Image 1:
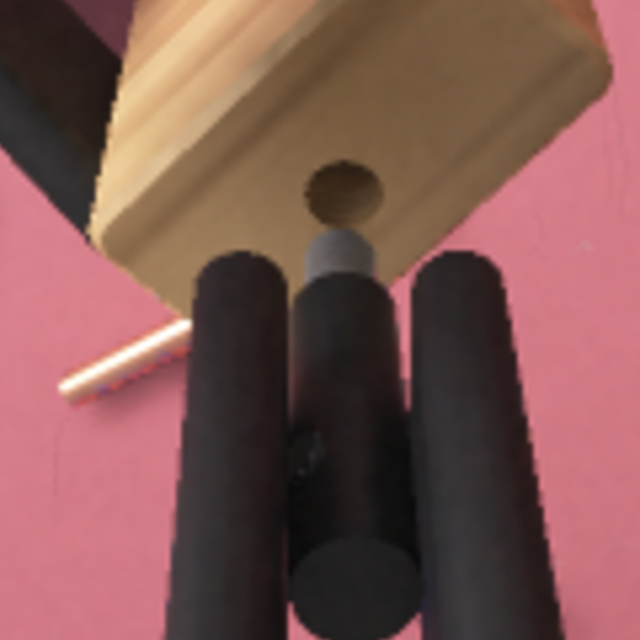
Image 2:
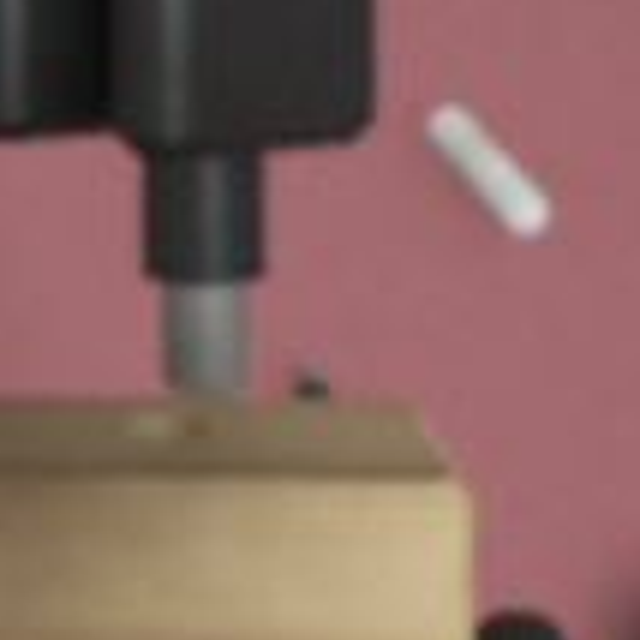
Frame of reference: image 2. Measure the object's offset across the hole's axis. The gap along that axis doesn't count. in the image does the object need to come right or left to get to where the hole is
left

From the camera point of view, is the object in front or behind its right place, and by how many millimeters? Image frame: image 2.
Behind, 2.3 mm

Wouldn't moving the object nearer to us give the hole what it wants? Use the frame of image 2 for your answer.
Yes

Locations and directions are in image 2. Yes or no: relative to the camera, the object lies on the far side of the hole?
Yes
